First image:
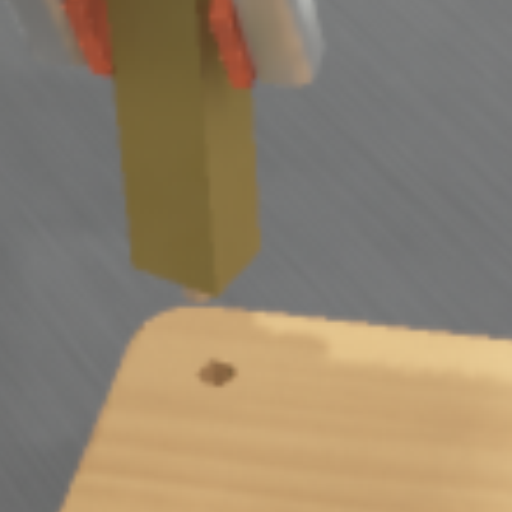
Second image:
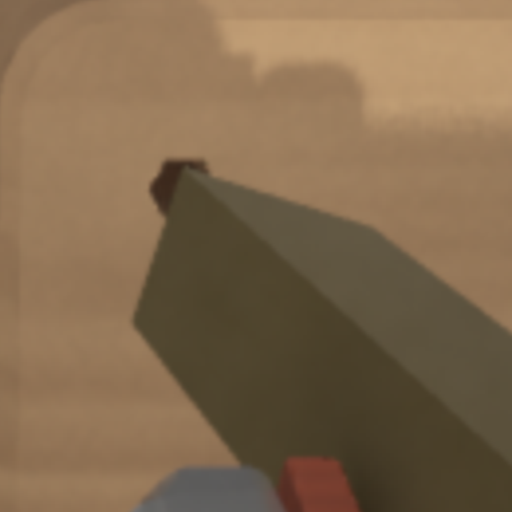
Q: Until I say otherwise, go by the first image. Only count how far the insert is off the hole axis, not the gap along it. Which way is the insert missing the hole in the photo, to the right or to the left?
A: It's missing it to the left.
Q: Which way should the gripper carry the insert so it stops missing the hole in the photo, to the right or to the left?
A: It should carry it to the right.
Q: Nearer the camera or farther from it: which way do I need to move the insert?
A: Nearer the camera.
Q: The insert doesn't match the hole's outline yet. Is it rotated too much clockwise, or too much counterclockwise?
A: It's rotated too much clockwise.
